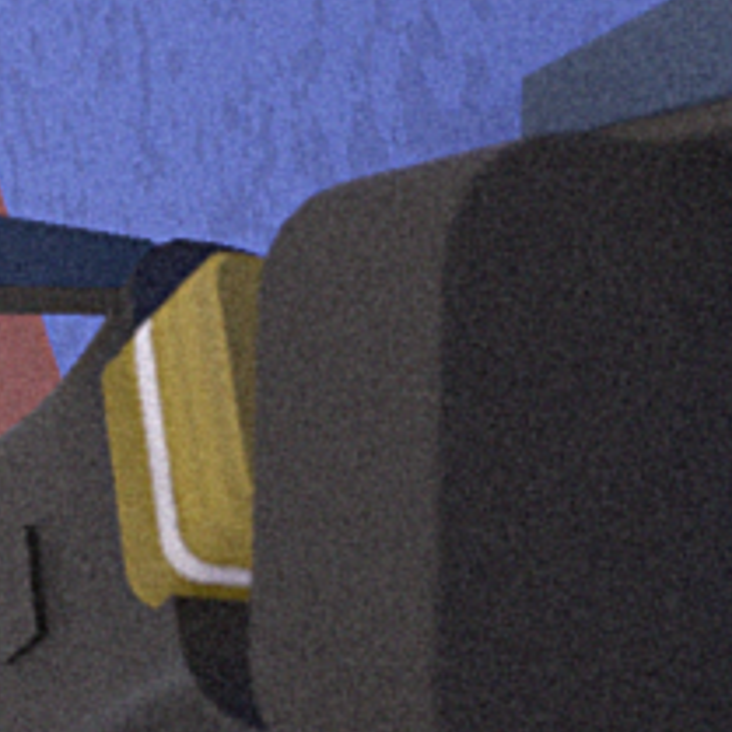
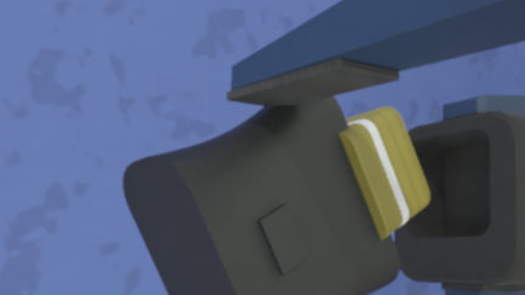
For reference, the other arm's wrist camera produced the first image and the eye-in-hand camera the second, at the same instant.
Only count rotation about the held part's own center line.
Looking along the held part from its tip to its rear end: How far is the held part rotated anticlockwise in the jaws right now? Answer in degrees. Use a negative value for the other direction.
-8
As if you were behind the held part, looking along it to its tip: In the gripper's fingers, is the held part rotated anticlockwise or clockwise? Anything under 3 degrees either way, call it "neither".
Anticlockwise
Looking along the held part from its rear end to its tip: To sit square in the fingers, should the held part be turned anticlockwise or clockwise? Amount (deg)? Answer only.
8 degrees clockwise
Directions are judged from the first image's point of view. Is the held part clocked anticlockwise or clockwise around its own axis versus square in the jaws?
Clockwise
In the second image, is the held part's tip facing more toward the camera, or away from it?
Away
